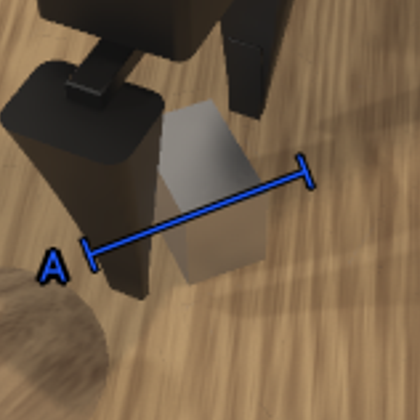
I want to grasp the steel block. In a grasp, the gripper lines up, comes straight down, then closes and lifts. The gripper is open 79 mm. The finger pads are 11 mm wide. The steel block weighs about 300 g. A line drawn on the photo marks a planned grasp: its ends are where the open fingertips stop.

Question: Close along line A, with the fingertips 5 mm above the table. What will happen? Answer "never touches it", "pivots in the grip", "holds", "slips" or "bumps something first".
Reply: holds
